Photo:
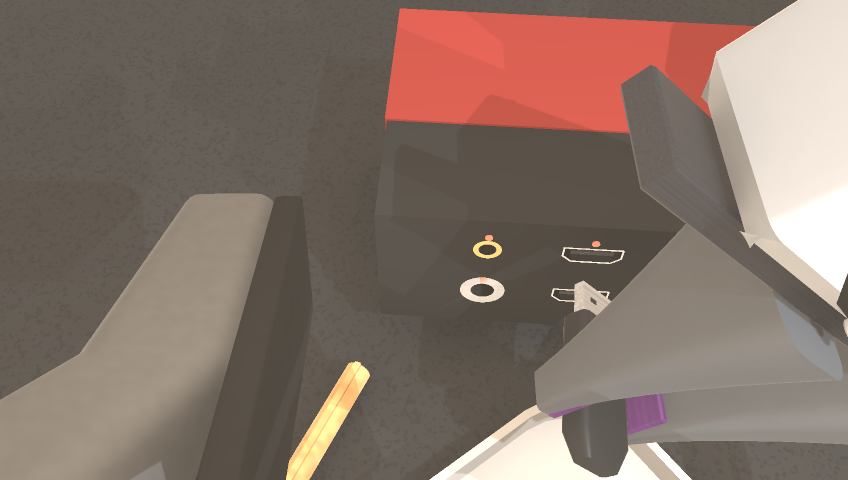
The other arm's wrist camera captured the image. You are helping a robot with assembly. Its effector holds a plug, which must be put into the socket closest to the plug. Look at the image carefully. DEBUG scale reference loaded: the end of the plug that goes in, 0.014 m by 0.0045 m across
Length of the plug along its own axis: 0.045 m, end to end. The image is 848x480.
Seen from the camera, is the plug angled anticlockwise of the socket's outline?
No

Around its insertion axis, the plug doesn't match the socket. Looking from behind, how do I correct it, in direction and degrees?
Counter-clockwise by 42°

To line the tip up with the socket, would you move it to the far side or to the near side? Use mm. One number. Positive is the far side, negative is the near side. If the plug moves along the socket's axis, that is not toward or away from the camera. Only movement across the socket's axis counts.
-3.1

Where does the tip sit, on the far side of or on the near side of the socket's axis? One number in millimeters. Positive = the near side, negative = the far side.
-3.1

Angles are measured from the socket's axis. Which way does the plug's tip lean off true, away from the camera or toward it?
Away

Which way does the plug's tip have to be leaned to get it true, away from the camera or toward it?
Toward

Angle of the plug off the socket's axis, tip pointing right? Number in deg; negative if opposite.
3
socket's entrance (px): x=592, y=255
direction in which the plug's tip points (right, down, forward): [0.13, -0.78, 0.61]
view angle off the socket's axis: 54 degrees
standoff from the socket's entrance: 10.2 mm
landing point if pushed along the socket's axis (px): x=591, y=263
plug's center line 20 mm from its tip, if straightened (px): x=599, y=366
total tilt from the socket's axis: 4 degrees
